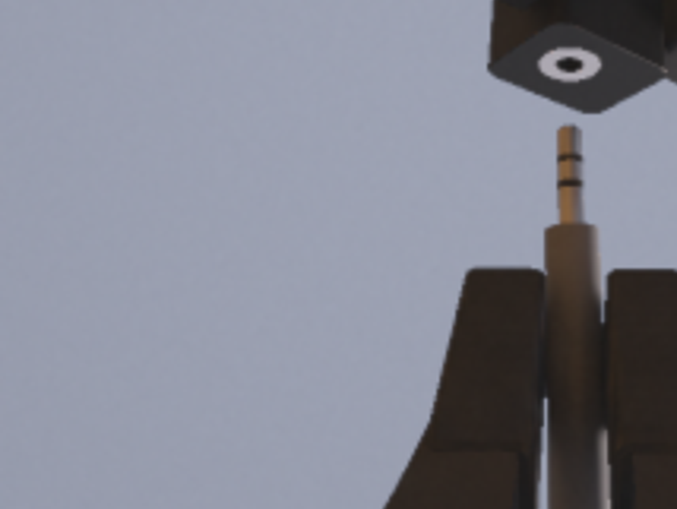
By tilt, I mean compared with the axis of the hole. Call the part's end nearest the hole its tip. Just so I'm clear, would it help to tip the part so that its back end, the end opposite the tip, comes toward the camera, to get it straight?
Yes
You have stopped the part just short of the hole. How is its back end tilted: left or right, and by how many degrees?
Right, 2.1°
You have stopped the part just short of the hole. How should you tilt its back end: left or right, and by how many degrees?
Left, 2.1°
